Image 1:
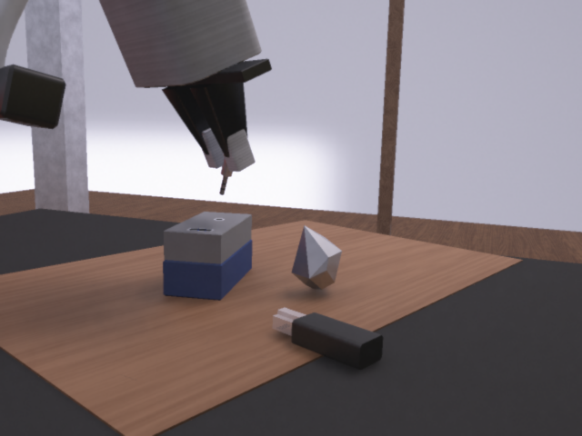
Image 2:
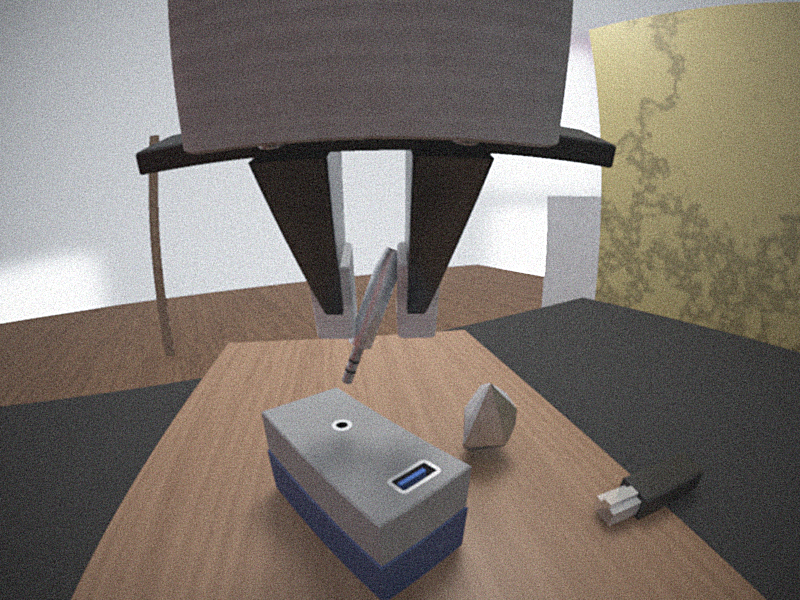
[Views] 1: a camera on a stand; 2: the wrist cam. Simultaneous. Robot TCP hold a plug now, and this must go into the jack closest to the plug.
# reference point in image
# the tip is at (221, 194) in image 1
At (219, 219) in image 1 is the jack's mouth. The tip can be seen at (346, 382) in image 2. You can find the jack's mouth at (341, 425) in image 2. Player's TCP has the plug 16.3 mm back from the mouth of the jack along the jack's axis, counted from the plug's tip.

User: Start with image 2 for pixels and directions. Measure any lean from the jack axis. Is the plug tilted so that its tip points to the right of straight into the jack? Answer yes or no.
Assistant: no
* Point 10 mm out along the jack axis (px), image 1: (219, 204)
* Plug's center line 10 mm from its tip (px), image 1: (224, 180)
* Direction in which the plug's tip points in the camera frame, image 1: [-0.26, 0.87, 0.42]
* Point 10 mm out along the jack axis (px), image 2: (339, 399)
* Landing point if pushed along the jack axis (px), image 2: (349, 425)
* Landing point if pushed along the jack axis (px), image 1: (221, 220)
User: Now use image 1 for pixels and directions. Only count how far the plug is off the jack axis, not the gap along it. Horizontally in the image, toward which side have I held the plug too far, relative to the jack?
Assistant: The right.
